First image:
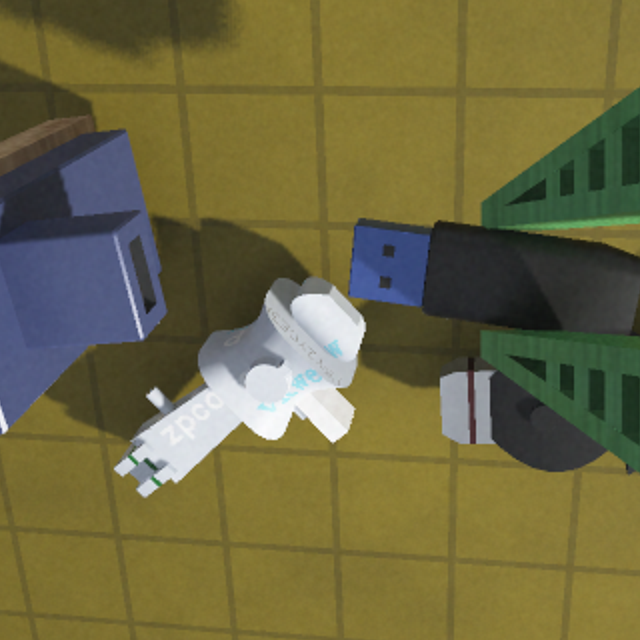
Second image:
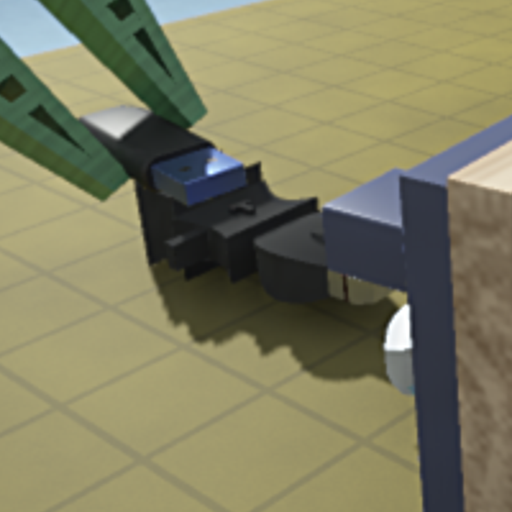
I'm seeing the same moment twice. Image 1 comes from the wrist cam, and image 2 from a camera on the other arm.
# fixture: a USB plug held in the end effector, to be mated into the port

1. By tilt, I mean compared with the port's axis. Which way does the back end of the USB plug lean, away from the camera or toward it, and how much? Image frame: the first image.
Away from the camera, 4 degrees.
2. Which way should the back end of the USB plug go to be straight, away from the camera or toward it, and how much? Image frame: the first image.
Toward the camera, 4 degrees.
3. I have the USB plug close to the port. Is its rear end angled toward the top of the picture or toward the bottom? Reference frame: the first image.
Bottom
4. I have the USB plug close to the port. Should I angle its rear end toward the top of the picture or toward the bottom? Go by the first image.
Top
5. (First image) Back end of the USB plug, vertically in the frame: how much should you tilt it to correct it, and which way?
13°, up
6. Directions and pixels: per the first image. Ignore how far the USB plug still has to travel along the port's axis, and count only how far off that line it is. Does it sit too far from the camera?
Yes.
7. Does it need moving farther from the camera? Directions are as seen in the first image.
No.
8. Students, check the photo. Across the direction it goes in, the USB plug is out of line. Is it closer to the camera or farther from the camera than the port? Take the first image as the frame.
Farther
